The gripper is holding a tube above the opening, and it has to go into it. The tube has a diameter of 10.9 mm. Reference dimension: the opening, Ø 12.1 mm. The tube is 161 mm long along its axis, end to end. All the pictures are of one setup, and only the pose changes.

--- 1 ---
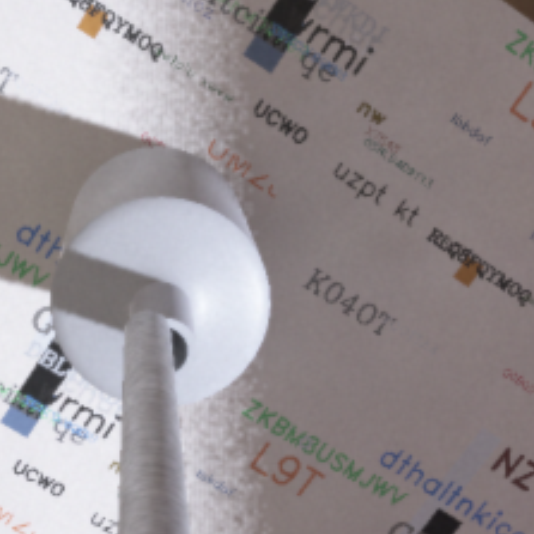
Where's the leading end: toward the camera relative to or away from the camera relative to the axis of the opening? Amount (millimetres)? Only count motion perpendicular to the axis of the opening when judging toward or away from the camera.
toward, 5 mm
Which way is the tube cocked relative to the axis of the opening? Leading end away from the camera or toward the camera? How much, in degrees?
away, 1.4 degrees
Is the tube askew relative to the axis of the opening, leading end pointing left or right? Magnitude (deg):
left, 0.4 degrees
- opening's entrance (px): (162, 351)
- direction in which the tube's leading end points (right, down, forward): [-0.04, -0.26, 0.96]

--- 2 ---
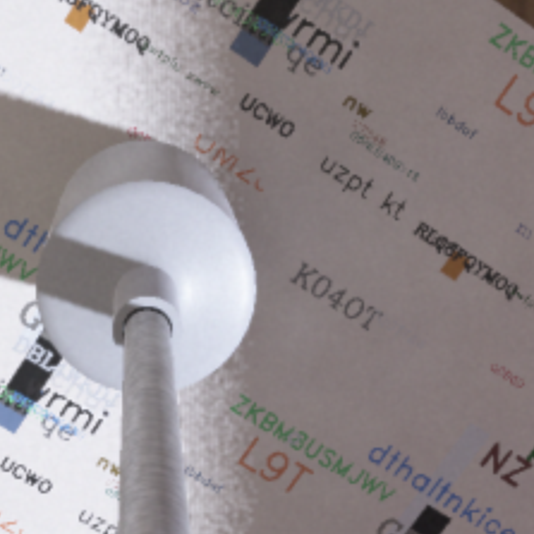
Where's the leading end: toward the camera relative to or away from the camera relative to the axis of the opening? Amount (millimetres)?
0 mm
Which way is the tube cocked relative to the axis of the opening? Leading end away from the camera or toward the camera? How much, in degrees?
0.0 degrees
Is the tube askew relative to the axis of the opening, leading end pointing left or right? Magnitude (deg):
0.0 degrees
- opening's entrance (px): (147, 330)
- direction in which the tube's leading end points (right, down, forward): [-0.04, -0.26, 0.96]

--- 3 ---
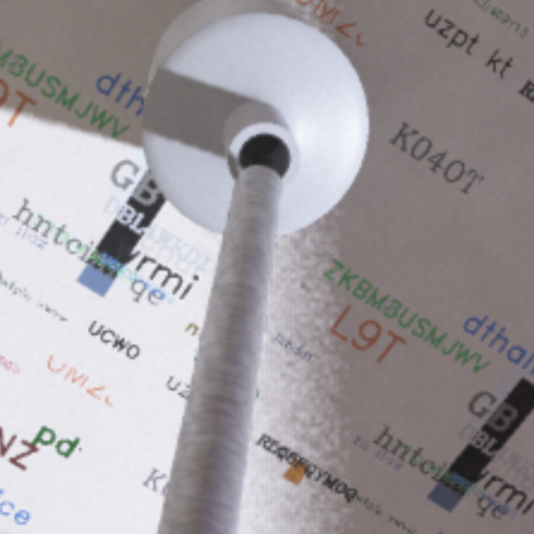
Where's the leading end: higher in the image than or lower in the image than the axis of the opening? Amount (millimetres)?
lower, 5 mm
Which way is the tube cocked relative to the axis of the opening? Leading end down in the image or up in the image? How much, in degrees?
up, 11.1 degrees
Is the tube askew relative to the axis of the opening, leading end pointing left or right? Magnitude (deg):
right, 7.3 degrees
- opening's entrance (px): (264, 159)
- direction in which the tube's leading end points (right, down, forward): [0.13, -0.49, 0.86]

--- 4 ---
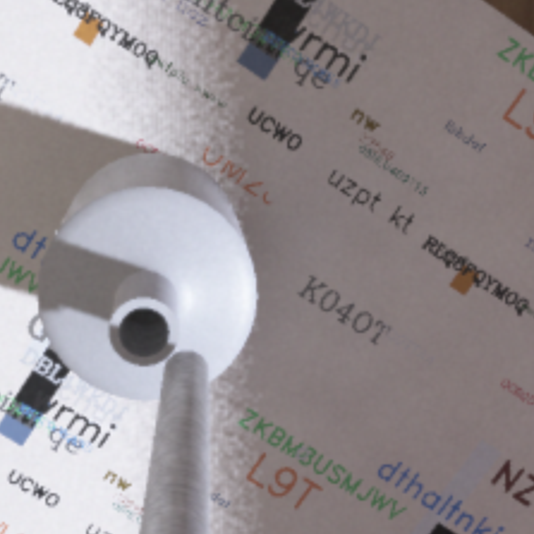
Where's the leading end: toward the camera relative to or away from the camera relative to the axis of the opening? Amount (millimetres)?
away, 9 mm
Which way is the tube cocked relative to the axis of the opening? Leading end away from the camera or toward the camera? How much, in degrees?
away, 2.1 degrees
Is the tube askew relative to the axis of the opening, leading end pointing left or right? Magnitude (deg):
right, 1.9 degrees
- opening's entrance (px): (144, 332)
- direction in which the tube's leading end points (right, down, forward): [0.02, -0.19, 0.98]

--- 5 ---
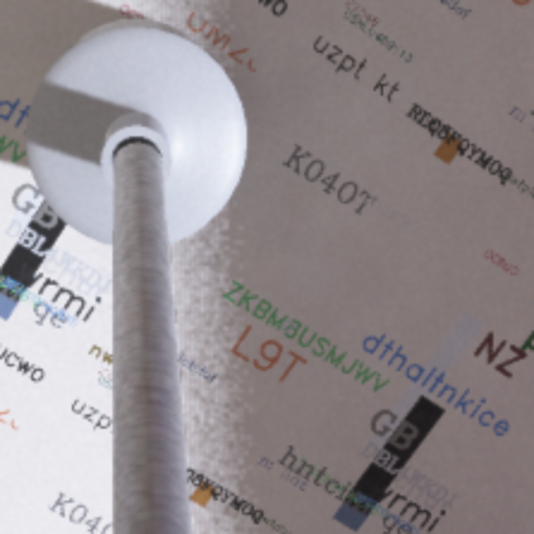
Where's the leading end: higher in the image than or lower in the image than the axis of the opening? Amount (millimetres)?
higher, 2 mm
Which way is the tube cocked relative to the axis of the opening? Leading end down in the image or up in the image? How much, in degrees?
up, 16.6 degrees
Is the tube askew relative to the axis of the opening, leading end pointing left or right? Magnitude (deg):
left, 0.7 degrees
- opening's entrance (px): (136, 161)
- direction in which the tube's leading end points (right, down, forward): [-0.05, -0.53, 0.85]
